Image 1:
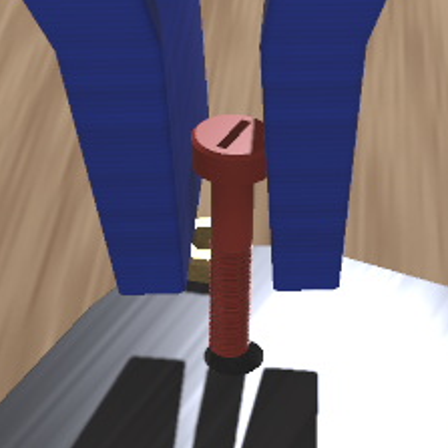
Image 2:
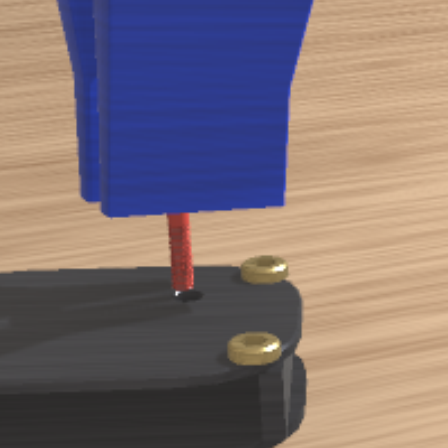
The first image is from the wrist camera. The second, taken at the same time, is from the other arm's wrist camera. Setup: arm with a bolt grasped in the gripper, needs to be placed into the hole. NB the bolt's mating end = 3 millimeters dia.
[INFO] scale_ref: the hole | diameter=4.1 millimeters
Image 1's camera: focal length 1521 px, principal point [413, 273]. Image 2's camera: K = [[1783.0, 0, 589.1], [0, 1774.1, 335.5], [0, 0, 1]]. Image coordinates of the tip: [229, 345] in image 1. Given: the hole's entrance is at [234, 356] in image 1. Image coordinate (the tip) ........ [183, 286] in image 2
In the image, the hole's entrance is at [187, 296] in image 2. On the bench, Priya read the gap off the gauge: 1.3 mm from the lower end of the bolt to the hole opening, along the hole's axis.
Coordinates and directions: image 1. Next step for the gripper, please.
It's lined up and straight, so slide it straight in.
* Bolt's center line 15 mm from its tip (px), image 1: [233, 173]
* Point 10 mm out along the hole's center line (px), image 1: [235, 246]
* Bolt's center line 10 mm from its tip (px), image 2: [178, 218]
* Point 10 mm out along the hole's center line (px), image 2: [182, 227]
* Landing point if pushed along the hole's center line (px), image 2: [184, 295]
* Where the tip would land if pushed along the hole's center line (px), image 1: [229, 359]
